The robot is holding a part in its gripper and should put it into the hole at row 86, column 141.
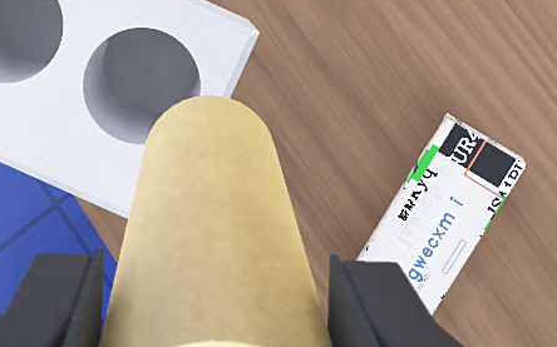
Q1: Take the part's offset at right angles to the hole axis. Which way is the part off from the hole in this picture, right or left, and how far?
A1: Right, 15 mm

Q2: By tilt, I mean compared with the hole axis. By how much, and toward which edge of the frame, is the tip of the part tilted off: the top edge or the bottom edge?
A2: 4° toward the top edge

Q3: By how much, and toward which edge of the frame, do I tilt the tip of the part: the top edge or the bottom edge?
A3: 4° toward the bottom edge

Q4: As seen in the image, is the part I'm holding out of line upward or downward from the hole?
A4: downward

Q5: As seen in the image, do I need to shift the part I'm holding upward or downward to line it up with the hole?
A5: upward
